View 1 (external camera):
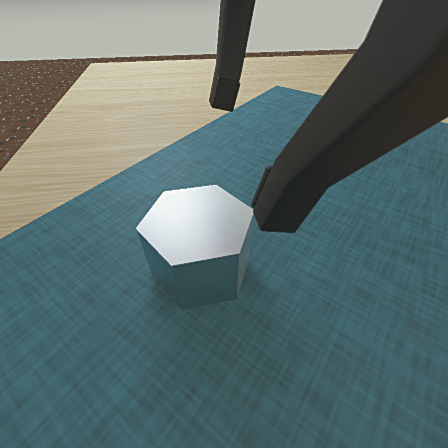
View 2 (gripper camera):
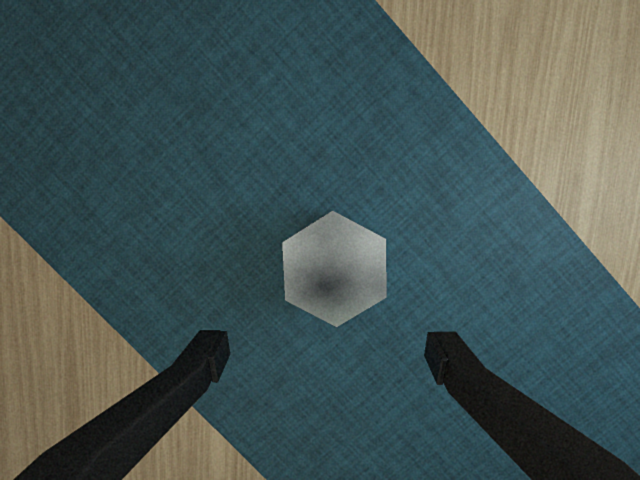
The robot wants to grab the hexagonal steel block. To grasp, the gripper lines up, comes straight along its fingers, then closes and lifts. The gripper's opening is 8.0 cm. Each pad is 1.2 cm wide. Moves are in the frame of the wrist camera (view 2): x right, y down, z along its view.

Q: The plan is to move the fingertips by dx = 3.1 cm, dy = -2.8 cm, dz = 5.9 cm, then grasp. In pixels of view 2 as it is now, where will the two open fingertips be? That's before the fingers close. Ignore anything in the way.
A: [309, 262] and [438, 262]

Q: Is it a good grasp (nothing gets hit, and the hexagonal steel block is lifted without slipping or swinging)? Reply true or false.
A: false

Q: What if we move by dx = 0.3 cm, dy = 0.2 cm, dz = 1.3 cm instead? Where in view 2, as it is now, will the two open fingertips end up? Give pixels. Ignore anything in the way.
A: [243, 335] and [420, 337]

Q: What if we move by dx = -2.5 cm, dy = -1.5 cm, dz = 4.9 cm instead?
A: [213, 286] and [349, 286]

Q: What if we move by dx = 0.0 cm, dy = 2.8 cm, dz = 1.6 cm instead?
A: [240, 390] and [412, 392]

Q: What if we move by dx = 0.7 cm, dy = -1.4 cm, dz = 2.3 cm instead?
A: [258, 297] and [421, 297]

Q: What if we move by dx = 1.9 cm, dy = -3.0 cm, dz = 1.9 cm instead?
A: [282, 265] and [450, 265]

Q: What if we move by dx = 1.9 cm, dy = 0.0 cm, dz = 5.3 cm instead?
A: [289, 310] and [423, 310]

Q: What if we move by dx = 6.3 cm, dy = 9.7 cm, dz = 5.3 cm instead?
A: [363, 471] and [497, 473]

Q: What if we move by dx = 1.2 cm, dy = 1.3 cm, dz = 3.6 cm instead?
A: [272, 341] and [421, 342]
